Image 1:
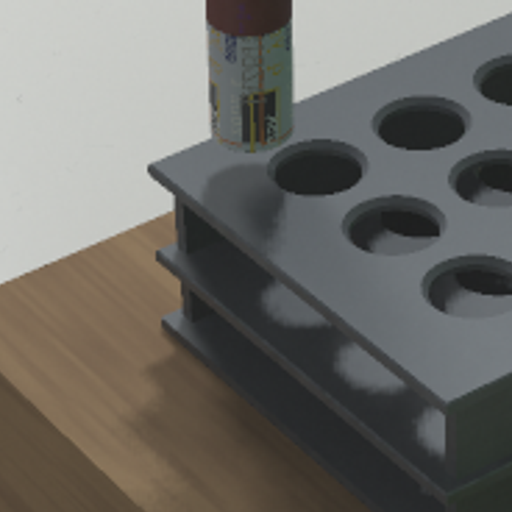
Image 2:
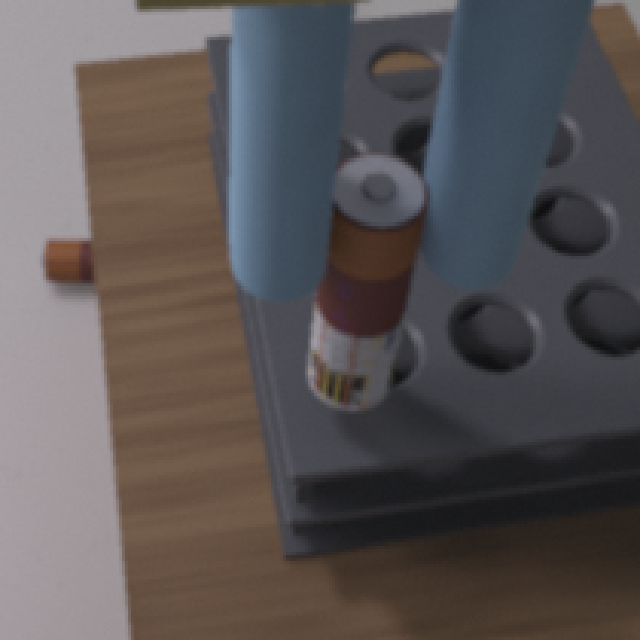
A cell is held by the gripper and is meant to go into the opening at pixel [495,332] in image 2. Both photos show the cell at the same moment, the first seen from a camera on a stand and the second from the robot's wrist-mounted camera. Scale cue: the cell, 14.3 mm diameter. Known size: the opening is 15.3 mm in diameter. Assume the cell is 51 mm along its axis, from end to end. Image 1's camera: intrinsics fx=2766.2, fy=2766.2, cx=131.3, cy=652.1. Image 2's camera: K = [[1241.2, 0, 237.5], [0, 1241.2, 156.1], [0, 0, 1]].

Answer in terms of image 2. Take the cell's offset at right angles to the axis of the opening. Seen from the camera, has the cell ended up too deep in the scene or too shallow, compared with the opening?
Too shallow
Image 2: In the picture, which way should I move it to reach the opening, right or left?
right
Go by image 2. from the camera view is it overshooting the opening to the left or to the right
to the left
